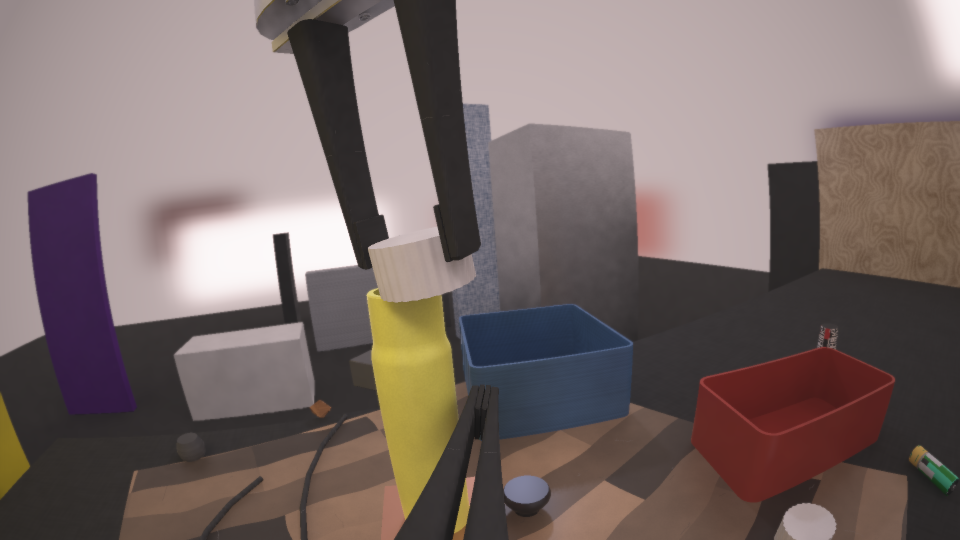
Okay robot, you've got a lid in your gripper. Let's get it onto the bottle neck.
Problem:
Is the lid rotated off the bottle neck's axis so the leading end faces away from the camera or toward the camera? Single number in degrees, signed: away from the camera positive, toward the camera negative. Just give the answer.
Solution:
3

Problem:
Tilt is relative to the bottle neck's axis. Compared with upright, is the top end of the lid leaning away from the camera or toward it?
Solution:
toward

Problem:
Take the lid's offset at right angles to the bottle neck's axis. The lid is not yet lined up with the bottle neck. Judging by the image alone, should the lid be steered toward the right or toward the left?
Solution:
Toward the left

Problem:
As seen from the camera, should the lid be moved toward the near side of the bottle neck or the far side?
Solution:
far

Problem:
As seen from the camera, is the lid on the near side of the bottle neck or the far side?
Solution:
near

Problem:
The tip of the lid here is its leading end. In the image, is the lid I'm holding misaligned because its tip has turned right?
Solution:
Yes

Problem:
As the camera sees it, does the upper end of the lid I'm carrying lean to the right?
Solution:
No
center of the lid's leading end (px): x=428, y=284
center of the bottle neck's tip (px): x=403, y=289
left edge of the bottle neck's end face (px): x=368, y=292
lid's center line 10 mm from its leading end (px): x=421, y=257
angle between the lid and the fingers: 0°
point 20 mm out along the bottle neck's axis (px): x=398, y=237
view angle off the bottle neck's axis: 80°
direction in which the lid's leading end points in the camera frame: [0.20, 0.95, 0.22]
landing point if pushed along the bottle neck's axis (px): x=428, y=292
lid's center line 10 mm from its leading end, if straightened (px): x=425, y=256
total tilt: 9°
